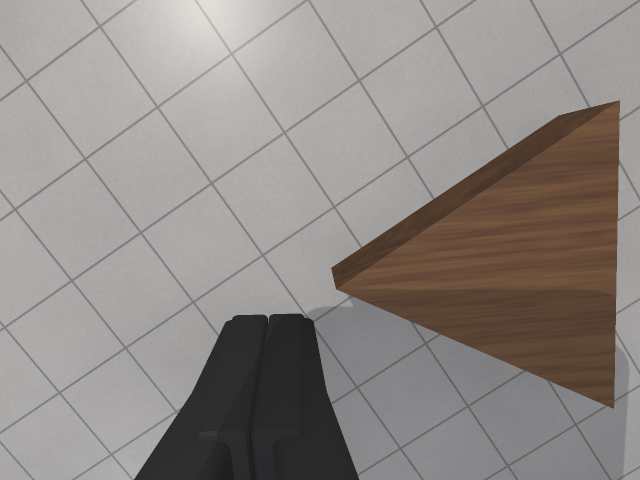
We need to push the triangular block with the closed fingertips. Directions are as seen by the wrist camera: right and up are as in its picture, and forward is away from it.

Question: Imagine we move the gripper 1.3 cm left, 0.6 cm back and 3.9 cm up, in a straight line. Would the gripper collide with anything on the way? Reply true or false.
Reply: false
